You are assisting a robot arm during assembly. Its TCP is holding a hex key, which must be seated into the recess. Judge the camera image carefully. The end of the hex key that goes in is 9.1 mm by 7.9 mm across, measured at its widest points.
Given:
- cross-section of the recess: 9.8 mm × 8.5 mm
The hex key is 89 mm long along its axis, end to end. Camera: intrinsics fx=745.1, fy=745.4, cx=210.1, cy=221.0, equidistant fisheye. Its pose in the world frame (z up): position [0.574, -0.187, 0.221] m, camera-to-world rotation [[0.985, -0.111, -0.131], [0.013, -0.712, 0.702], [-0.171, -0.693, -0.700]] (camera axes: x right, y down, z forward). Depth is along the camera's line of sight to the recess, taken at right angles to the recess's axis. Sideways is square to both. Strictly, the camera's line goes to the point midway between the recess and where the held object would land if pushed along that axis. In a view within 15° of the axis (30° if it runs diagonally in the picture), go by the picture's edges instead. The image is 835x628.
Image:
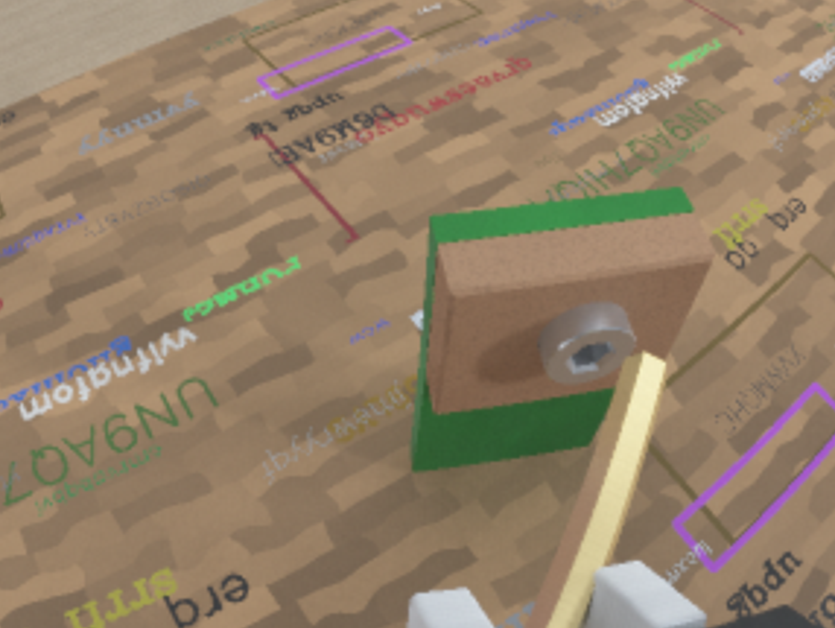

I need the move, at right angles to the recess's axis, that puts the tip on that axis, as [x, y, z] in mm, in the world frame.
[-1.5, 0.0, -20.0]

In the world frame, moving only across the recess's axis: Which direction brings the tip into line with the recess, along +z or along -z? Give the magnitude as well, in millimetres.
20.0 mm -z

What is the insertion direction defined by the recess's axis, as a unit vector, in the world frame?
[0.00, 1.00, 0.00]

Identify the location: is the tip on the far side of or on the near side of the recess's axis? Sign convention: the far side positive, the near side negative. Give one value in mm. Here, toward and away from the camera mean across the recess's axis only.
-17.4

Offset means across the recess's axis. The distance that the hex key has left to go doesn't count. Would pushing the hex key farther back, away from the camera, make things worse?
No

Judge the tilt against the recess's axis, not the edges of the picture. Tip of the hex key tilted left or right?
Right

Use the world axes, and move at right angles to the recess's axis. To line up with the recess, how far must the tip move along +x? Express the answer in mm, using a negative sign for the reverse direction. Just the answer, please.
-1.5

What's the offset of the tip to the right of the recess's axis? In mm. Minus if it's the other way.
9.9

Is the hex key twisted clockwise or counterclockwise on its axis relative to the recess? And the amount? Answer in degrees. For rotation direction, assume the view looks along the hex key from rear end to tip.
Hard to tell from this view: somewhere between 29° clockwise and 1° clockwise. A closer look or another angle would help.
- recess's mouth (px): x=591, y=358
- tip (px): x=646, y=365
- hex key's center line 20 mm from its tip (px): x=618, y=459
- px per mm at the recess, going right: 4.6
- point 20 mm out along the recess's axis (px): x=617, y=440
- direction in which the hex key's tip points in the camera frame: [0.54, -0.66, 0.51]
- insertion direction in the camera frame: [0.01, -0.71, 0.70]

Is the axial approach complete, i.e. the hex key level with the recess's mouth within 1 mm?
no
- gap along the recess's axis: 15.6 mm
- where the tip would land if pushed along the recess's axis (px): x=620, y=298
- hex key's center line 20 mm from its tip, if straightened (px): x=680, y=463
